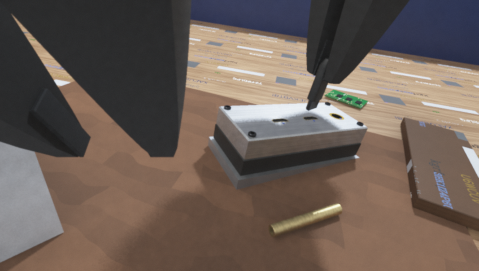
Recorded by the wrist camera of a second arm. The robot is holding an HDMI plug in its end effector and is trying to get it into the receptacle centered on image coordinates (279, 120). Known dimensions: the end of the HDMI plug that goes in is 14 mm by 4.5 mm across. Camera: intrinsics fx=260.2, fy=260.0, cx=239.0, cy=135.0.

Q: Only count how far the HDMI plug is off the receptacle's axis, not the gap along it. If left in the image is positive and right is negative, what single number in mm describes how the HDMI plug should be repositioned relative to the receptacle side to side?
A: +21.4 mm
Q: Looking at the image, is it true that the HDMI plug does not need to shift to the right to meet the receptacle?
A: Yes
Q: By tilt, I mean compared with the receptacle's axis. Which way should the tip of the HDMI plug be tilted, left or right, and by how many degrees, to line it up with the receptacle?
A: Right, 2 degrees
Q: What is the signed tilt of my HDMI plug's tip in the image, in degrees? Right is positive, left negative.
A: -2°
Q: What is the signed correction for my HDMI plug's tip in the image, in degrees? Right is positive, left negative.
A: 2°
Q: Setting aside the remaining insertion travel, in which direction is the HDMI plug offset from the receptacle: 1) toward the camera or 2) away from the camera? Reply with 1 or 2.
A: 2
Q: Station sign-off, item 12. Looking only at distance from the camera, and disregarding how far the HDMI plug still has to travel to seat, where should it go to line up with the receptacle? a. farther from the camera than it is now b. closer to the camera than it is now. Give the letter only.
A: b
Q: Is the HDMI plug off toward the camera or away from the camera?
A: away from the camera
